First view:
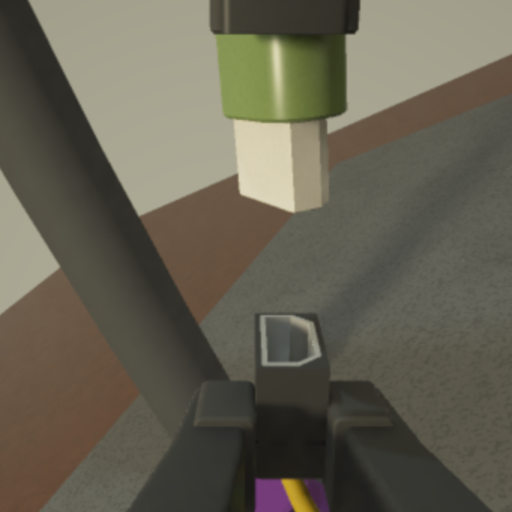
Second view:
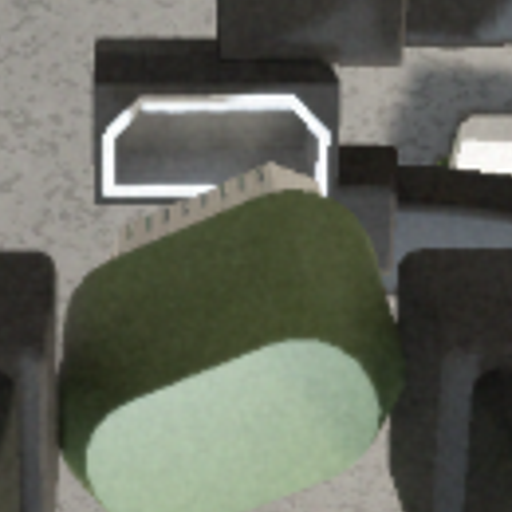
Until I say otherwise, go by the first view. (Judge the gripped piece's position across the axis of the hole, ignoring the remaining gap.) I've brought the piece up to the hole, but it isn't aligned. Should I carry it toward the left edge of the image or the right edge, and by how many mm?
The right edge, 1 mm

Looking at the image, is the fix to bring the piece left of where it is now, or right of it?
The fix is to bring it right.

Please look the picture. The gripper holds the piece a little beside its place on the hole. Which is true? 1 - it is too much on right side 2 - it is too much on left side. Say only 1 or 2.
2

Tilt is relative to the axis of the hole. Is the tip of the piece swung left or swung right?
It's swung right.

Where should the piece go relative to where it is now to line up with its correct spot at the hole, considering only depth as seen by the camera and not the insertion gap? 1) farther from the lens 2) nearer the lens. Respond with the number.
2

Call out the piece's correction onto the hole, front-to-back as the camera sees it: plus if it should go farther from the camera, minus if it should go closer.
-1 mm

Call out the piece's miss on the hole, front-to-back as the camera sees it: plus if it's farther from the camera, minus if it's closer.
+1 mm
